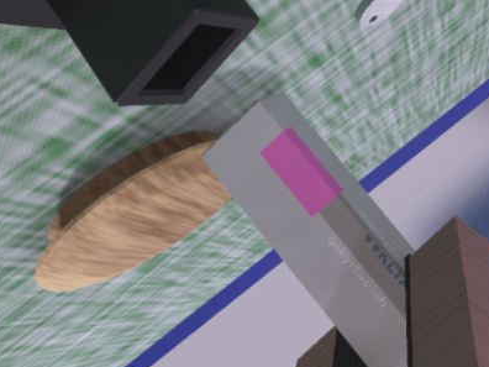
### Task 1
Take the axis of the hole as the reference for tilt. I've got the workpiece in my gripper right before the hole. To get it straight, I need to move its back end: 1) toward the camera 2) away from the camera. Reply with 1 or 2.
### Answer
1

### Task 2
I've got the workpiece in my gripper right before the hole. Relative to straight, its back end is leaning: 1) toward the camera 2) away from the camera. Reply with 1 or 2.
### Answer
2

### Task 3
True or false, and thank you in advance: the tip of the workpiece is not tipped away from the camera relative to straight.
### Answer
True

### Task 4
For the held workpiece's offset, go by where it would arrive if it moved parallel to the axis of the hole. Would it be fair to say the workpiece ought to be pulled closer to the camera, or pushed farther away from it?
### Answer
pulled

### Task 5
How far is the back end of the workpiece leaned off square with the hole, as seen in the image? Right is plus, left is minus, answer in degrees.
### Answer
3°

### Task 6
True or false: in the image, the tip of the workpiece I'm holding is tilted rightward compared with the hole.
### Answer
False

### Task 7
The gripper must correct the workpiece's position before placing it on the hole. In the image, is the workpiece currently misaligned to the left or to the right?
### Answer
To the right

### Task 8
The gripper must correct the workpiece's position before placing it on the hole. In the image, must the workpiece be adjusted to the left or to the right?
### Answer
To the left

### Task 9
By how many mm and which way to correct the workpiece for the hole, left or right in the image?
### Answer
1 mm left
